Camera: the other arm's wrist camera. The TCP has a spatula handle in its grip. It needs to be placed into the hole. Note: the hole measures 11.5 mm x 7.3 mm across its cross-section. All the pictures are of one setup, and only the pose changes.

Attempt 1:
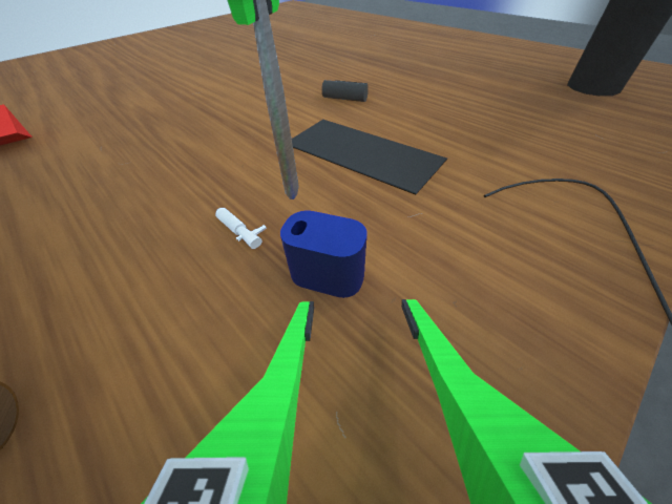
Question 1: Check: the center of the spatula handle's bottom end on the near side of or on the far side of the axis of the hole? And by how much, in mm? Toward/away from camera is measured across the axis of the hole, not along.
0 mm
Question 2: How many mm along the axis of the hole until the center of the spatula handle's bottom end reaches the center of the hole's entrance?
21 mm

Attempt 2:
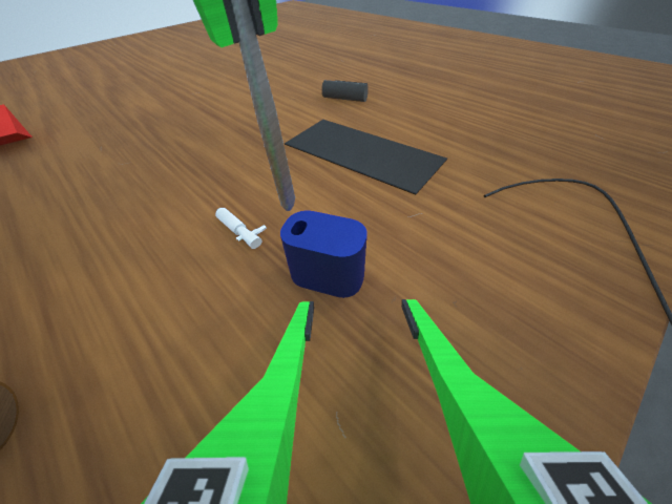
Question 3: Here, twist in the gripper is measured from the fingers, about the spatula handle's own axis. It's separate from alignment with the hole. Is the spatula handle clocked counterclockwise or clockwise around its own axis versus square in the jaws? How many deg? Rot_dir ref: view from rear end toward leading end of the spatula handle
counterclockwise, 27.3°
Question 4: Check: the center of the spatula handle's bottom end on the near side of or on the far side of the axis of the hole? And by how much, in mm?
near side, 4 mm
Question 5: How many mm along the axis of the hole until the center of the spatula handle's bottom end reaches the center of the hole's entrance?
18 mm

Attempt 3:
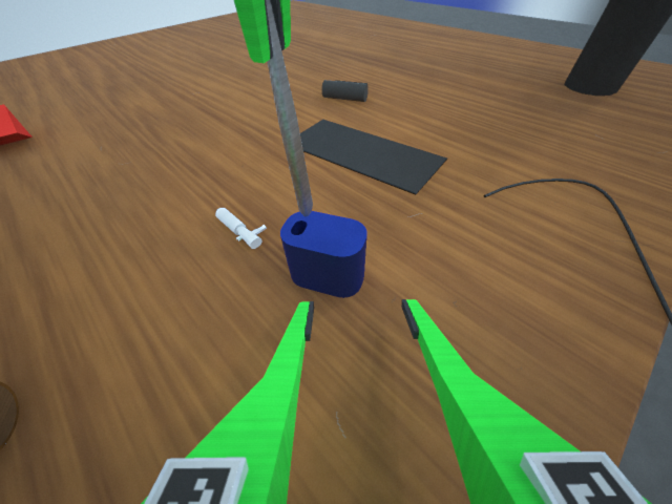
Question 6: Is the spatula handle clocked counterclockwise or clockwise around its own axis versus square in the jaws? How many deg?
clockwise, 6.0°
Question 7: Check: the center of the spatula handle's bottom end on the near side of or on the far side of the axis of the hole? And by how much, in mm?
near side, 3 mm
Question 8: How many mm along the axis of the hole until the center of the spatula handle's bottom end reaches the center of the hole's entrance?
12 mm

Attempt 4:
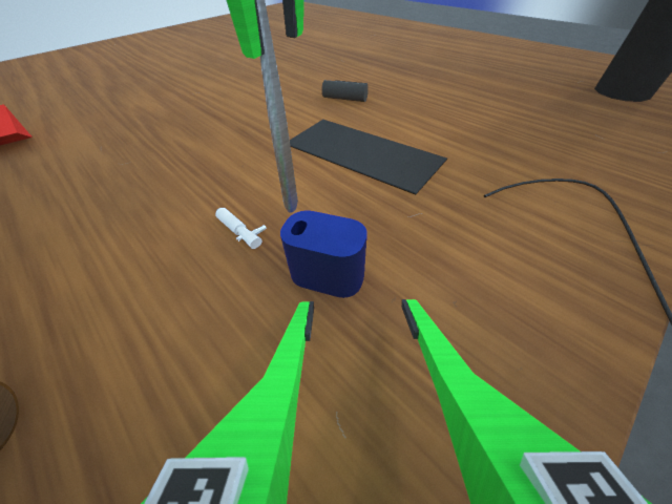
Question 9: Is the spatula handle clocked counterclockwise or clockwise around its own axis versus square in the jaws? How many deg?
counterclockwise, 0.3°
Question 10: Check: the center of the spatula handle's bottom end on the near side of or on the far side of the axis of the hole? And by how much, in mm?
far side, 3 mm
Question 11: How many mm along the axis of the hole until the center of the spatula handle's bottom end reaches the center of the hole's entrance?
10 mm

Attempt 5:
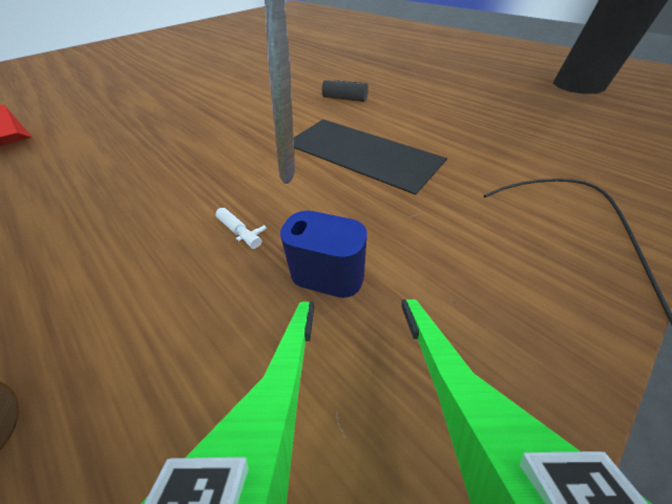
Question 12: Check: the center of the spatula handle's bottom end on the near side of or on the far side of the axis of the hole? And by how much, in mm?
far side, 1 mm
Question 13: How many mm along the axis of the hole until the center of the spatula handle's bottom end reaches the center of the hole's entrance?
30 mm

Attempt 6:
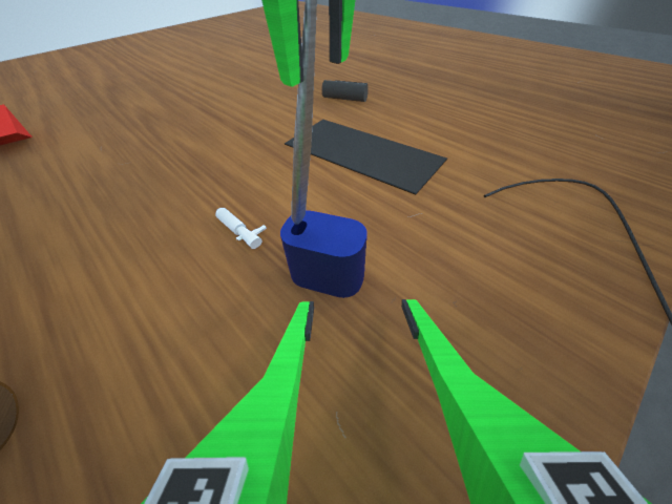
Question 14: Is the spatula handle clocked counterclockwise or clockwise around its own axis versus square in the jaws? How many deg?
counterclockwise, 2.5°
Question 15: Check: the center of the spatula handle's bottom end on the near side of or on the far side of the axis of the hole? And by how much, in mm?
0 mm
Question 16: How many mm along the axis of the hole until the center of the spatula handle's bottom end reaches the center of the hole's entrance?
5 mm

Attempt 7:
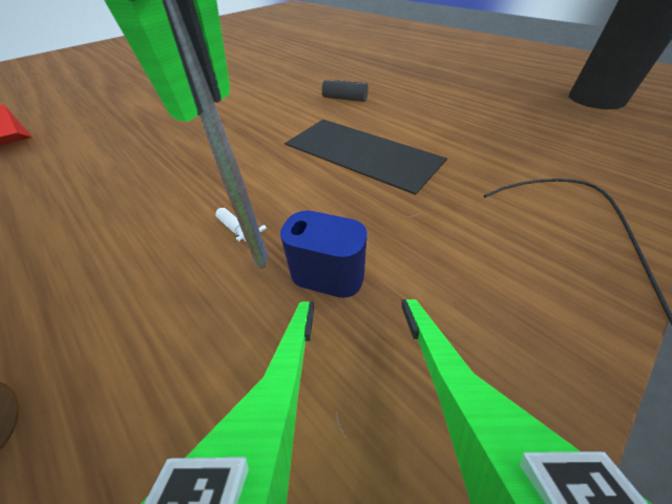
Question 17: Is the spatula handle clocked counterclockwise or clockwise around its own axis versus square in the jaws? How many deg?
counterclockwise, 20.1°
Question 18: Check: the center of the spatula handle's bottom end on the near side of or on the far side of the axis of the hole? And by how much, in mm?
near side, 26 mm
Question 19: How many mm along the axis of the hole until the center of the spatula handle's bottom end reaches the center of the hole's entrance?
8 mm

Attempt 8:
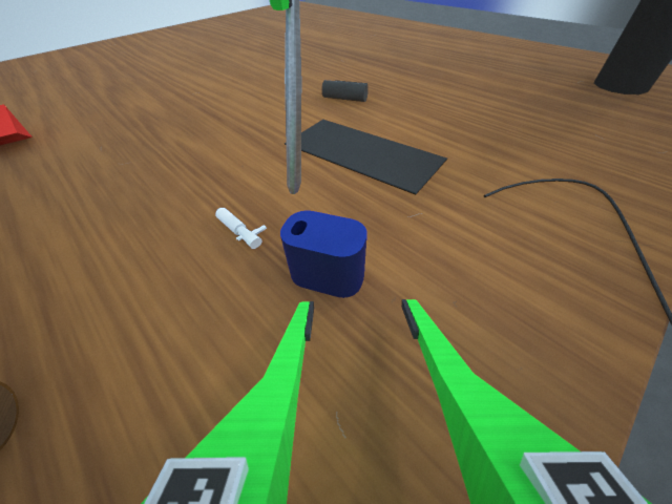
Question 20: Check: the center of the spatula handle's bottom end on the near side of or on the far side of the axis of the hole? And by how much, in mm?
near side, 2 mm
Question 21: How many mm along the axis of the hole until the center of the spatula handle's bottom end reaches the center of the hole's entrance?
24 mm
